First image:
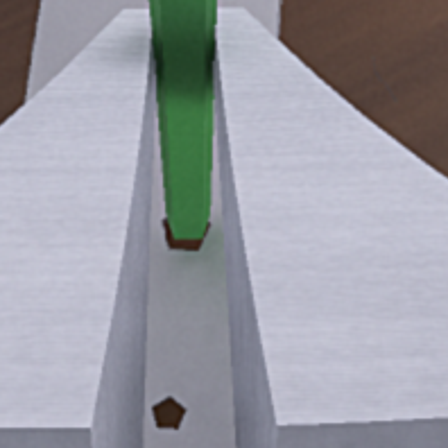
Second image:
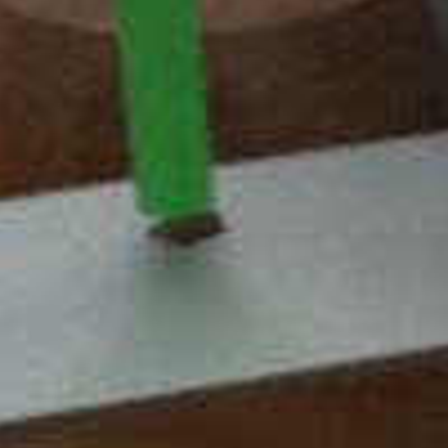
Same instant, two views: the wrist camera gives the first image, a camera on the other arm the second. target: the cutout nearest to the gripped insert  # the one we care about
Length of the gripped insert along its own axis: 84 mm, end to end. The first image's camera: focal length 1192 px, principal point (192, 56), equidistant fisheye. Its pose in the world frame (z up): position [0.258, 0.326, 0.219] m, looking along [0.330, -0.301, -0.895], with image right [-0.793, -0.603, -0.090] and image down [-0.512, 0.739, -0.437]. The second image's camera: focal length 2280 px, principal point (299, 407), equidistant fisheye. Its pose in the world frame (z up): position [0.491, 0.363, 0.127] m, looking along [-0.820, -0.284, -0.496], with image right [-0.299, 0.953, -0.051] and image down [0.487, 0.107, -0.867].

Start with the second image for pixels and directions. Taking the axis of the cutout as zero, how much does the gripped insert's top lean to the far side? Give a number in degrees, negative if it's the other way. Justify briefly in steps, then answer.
Tip at (176, 206)
10 mm back along its center line: (166, 106)
If it were straight, that would be at (168, 109)
The difference has a component of 3.4 px to the far side
At about 4.01 px/mm, that's 3.4 / 4.01 = 0.8 mm
Its top leans asin(0.8 / 10) = 5° that way, so its tip points to the near side
=> 5

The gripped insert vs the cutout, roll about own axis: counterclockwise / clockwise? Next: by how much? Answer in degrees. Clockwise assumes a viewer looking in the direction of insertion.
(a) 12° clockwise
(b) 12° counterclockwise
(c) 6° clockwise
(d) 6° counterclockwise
d

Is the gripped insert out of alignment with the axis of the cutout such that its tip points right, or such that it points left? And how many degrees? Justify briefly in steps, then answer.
Tip at (176, 206)
10 mm back along its center line: (166, 106)
If it were straight, that would be at (168, 109)
The difference has a component of 1.7 px left
At about 10.72 px/mm, that's 1.7 / 10.72 = 0.2 mm
Its top leans asin(0.2 / 10) = 1° that way, so its tip points right
=> right, 1°
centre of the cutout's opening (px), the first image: (185, 229)
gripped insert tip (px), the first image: (188, 220)
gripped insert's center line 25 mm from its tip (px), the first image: (186, 166)
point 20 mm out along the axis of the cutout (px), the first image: (172, 188)
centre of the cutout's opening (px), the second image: (189, 226)
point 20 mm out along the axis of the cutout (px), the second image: (173, 30)
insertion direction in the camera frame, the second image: [0.05, 0.87, 0.50]
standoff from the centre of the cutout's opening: 2.1 mm
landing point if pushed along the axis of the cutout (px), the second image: (177, 225)
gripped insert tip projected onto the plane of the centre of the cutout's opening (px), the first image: (189, 224)
